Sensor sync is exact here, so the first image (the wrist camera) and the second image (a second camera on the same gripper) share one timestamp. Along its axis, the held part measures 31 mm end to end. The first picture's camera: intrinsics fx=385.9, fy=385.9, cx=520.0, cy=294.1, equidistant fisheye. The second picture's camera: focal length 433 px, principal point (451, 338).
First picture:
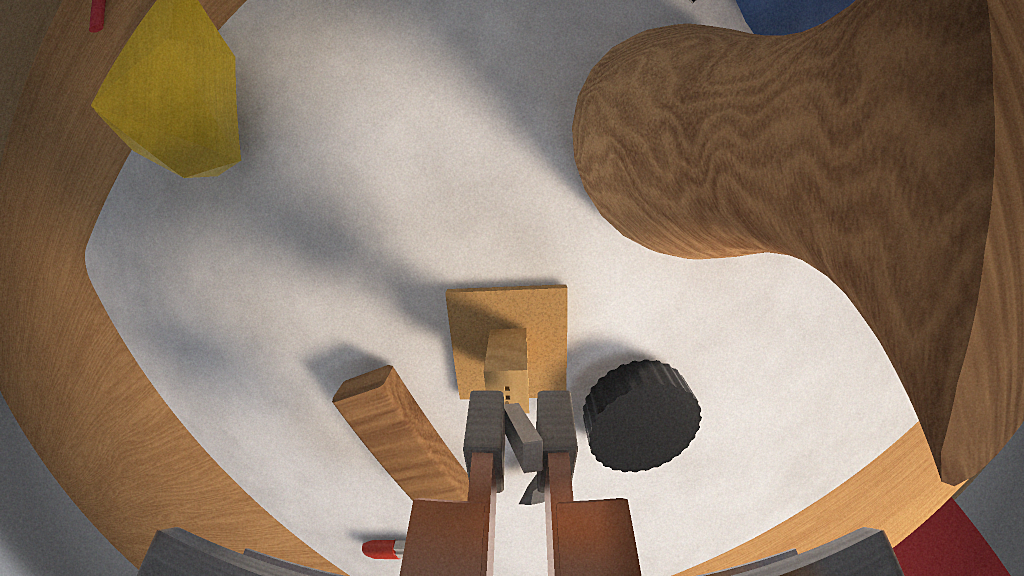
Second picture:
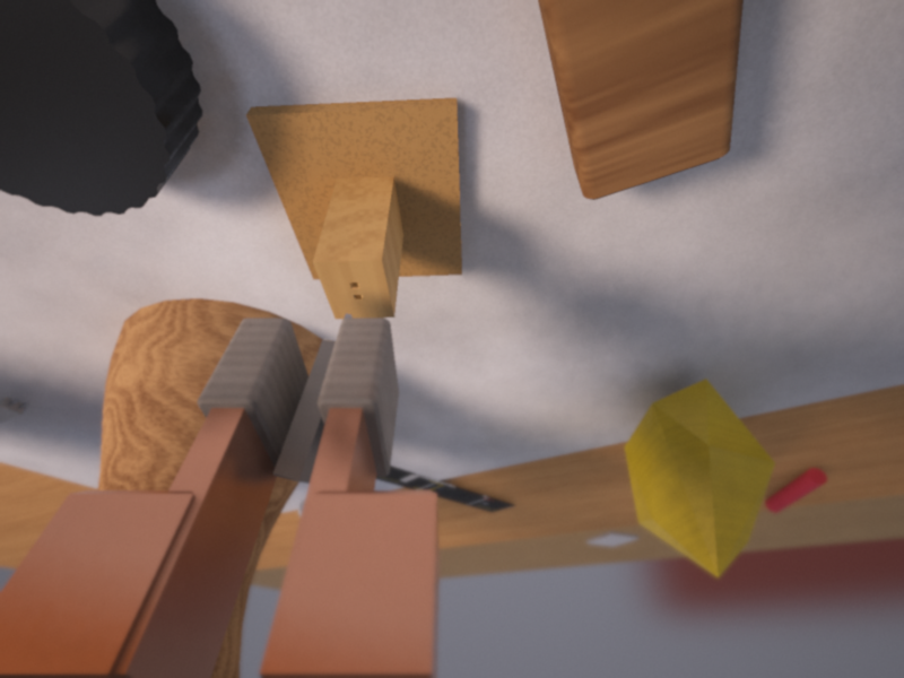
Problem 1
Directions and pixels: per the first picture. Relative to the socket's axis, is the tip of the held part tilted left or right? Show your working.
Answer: Tip at (506, 408)
30 mm back along its center line: (532, 456)
If it were straight, that would be at (502, 486)
The difference has a component of 28.2 px right
At about 4.43 px/mm, that's 28.2 / 4.43 = 6.4 mm
Its back end leans asin(6.4 / 30) = 12° that way, so its tip points left
=> left
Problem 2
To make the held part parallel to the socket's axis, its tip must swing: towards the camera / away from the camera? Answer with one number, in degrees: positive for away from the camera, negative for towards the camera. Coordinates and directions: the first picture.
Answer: -17
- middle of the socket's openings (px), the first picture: (507, 393)
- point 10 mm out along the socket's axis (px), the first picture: (506, 413)
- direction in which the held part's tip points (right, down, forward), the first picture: [-0.23, -0.09, 0.97]
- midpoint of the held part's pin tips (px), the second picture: (351, 318)
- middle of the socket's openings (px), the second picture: (356, 291)
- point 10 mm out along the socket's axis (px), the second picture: (349, 330)
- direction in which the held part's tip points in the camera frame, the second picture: [0.23, -0.91, 0.35]
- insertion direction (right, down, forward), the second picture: [0.00, -0.79, 0.61]
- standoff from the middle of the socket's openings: 7.4 mm
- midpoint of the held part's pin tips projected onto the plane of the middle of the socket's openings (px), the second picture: (356, 291)
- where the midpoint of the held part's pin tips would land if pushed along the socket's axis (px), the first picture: (507, 393)
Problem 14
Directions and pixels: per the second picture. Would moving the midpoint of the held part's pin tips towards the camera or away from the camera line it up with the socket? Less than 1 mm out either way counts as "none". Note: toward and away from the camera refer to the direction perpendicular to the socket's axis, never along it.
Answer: none
